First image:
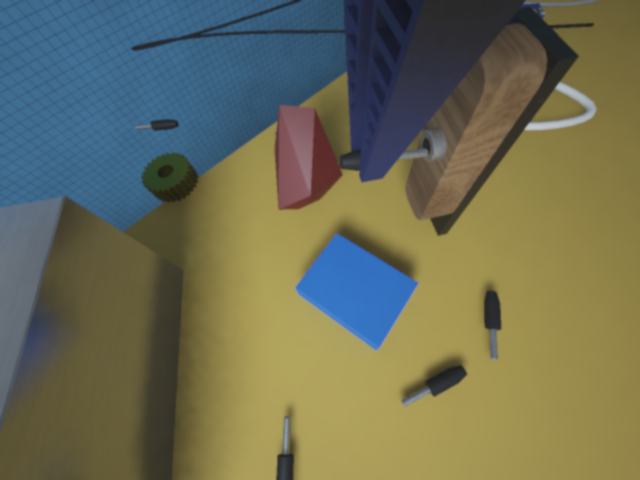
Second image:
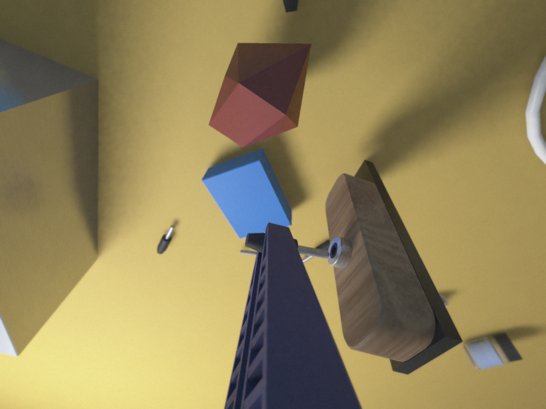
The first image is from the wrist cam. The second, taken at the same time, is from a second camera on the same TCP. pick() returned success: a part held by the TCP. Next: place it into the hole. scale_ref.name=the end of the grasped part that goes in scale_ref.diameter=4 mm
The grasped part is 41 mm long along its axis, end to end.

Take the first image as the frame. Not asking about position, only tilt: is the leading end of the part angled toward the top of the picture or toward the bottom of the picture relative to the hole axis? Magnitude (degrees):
Down, 6°
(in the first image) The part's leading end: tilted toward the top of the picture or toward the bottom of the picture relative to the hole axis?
Down
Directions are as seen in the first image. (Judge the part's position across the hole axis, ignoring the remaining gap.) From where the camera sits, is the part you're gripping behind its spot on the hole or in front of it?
In front
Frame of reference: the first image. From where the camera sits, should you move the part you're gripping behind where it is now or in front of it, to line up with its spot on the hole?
Behind
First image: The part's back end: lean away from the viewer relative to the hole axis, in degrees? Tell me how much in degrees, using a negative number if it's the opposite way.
-7
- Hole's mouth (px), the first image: [426, 146]
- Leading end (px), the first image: [426, 152]
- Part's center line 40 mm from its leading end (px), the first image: [343, 162]
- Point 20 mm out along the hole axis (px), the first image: [385, 156]
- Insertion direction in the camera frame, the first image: [0.97, -0.23, 0.02]
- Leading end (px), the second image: [327, 254]
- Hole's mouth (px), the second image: [333, 250]
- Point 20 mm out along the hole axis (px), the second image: [295, 238]
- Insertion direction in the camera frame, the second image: [0.94, 0.30, 0.13]
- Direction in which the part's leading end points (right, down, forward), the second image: [0.94, 0.22, 0.26]
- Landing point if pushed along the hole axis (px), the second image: [330, 255]
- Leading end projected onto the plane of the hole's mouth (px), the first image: [429, 151]
